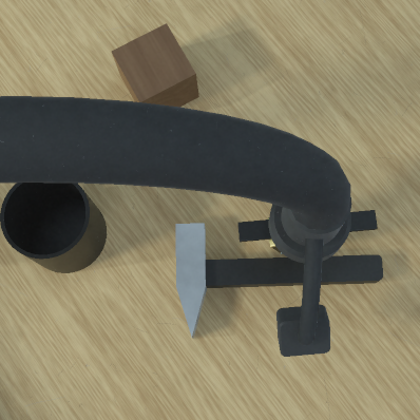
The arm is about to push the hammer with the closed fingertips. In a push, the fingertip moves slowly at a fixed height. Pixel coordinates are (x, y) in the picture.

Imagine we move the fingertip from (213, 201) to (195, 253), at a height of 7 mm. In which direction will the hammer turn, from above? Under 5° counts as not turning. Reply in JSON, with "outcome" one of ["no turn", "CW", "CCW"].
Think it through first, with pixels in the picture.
In the picture, it goes mostly down.
The center of mass is at (201, 270).
The push's line passes left of the center of mass.
Pushing down, left of the center of mass, turns it counterclockwise.
Answer: {"outcome": "CCW"}
